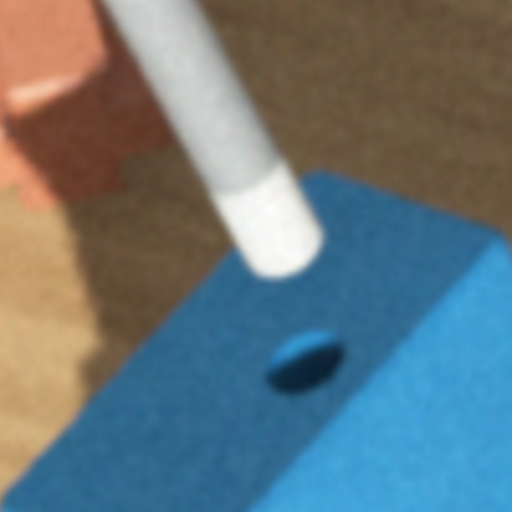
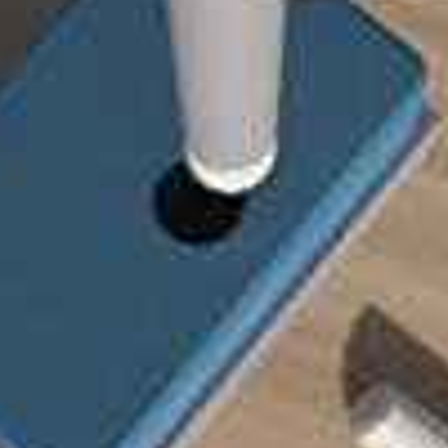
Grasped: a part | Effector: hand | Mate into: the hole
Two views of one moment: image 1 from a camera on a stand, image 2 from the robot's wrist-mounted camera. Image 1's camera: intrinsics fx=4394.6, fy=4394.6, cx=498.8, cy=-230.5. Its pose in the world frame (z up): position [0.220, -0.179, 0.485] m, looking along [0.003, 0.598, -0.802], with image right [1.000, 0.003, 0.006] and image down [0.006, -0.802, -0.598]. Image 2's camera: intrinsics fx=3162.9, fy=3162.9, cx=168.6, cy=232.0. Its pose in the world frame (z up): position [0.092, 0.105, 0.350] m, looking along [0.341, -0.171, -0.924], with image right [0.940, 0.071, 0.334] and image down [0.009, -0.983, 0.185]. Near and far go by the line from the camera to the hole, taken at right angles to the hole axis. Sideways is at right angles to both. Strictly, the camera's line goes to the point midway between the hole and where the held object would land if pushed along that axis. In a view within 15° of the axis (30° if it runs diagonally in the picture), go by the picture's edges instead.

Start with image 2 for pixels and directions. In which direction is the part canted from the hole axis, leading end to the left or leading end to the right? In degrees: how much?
0°
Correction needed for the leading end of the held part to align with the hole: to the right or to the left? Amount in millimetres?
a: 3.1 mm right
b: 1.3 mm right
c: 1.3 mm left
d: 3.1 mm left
d
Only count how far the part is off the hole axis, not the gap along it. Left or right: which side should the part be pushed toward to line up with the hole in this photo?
left
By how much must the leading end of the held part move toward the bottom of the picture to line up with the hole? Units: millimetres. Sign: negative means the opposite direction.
3.3
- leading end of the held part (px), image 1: [288, 252]
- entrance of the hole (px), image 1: [305, 363]
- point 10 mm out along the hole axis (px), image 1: [270, 300]
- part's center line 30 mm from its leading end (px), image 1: [178, 50]
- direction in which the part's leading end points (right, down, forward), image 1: [0.36, 0.76, 0.55]
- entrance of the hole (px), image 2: [198, 199]
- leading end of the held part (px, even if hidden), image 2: [230, 147]
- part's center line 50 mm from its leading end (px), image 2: [227, 56]
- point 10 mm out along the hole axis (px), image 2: [197, 186]
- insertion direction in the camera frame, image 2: [0.02, 0.12, 0.99]
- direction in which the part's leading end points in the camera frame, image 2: [0.02, 0.12, 0.99]
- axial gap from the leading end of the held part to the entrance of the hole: 13.0 mm
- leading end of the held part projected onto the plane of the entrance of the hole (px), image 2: [230, 165]
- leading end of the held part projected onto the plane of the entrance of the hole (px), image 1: [334, 335]
